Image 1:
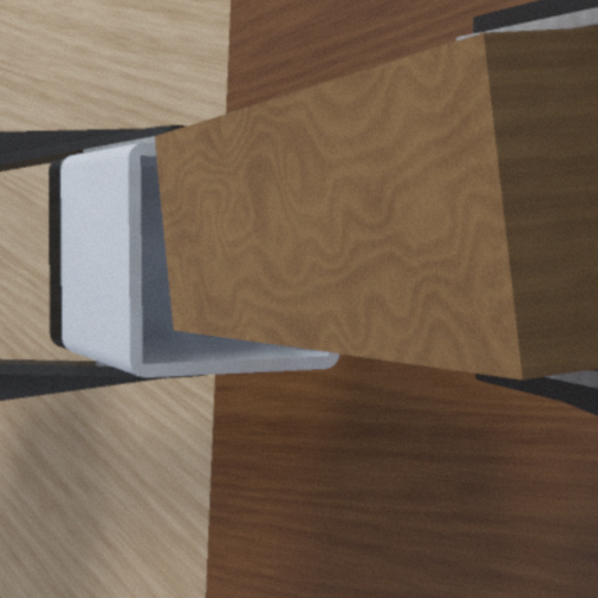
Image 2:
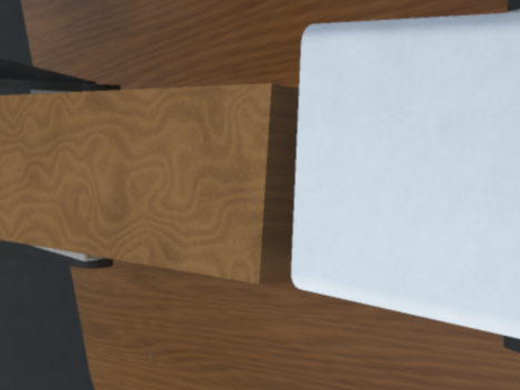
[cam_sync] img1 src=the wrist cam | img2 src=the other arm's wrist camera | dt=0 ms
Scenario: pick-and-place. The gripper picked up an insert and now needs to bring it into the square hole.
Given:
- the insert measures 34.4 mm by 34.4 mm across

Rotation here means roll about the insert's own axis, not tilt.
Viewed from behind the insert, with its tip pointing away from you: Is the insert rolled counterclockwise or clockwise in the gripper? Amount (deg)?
5° counterclockwise
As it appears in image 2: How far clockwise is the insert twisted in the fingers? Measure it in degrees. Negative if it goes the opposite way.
5
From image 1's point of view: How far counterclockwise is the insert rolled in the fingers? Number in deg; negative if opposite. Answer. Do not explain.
5
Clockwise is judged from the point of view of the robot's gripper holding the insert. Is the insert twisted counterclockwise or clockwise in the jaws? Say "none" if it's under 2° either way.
Counterclockwise
